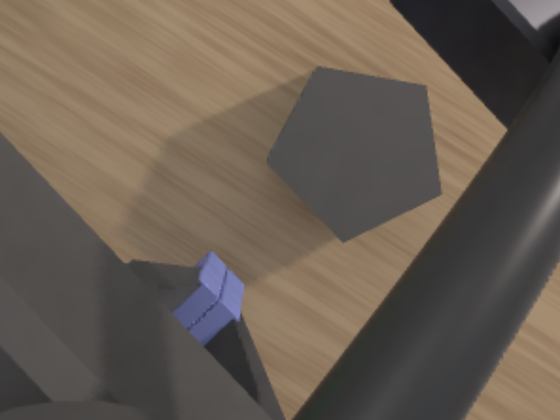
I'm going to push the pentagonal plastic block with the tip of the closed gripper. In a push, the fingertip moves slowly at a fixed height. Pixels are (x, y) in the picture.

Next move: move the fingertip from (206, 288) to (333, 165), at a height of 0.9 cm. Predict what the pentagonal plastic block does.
It slides along with almost no turn.
